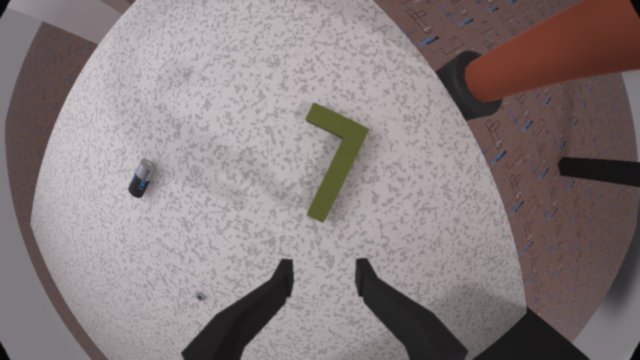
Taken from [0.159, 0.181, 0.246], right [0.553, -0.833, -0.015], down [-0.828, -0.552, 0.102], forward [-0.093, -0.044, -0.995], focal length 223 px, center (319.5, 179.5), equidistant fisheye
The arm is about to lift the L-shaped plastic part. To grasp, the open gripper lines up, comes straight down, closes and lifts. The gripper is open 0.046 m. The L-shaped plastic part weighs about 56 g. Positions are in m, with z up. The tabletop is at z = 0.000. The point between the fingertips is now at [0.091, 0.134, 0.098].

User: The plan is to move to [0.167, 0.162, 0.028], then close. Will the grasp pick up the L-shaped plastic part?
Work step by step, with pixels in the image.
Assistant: Open fingertips: [320, 162] and [366, 161]
Their height above the table: 0.028 m
Way in: clear.
Between the pads: nothing. They close 0.008 m short of it.
Answer: No
